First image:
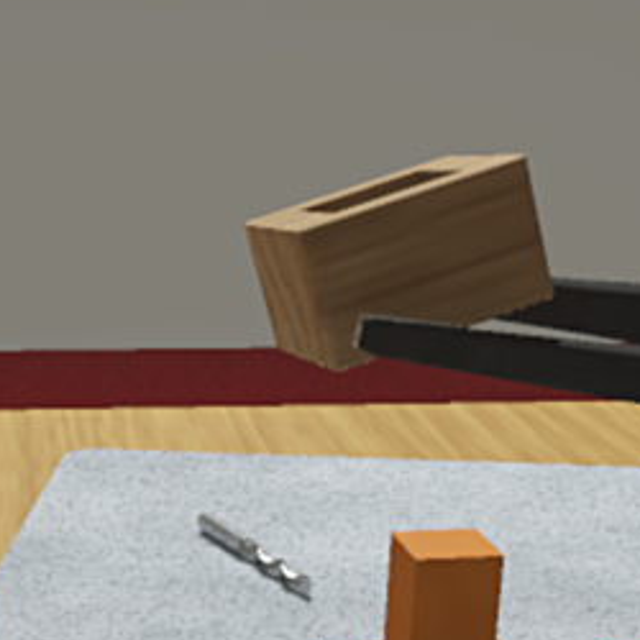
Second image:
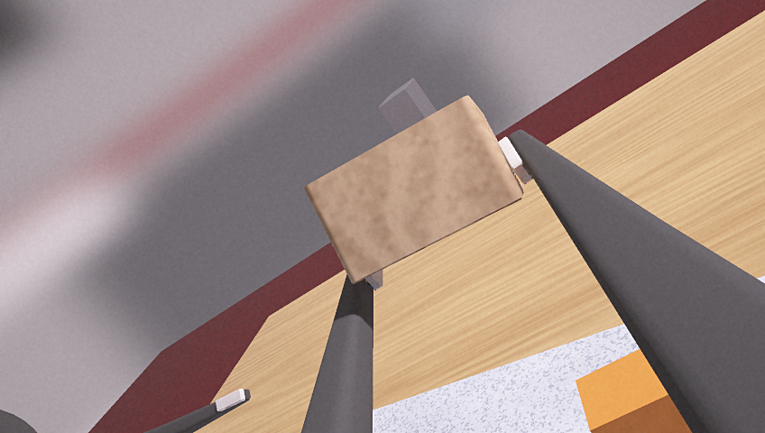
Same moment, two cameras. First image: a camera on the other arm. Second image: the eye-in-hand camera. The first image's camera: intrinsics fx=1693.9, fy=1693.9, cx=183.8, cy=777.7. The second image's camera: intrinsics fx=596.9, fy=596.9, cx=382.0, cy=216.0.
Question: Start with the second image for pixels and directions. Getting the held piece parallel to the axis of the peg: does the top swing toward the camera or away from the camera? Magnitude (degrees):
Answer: 15° toward

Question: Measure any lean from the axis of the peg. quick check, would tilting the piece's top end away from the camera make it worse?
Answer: yes

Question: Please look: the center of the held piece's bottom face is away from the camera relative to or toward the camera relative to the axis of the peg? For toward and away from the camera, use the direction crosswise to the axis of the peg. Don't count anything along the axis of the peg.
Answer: Away

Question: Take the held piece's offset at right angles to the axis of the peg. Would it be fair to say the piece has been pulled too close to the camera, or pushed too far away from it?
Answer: pushed

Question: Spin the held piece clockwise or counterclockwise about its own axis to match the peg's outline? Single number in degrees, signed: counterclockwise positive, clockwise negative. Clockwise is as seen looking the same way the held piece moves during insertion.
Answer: -3

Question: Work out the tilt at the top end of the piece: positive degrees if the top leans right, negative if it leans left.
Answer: +8°

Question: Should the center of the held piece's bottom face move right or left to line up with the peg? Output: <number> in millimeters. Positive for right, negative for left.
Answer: 10.3
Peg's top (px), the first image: (446, 543)
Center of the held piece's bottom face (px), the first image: (409, 324)
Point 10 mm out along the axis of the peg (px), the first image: (451, 487)
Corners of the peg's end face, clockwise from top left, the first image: (390, 531), (475, 528), (505, 555), (416, 559)
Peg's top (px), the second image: (618, 386)
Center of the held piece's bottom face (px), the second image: (446, 234)
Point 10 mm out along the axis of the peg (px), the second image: (592, 348)
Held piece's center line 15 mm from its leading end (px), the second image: (413, 171)
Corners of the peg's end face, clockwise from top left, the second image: (575, 380), (645, 346), (670, 393), (589, 430)
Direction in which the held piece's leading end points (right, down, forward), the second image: [0.46, 0.89, -0.05]
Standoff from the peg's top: 40.7 mm
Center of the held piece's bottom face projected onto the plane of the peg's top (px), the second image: (549, 375)
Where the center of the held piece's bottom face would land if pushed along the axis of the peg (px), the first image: (392, 570)

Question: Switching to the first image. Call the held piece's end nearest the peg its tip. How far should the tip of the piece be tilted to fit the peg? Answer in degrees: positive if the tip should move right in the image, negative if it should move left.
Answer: -17°

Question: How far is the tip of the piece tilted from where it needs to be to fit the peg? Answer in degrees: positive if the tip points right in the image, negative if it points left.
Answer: +17°

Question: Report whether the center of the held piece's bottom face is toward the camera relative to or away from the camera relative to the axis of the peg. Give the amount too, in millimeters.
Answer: 16.9 mm toward
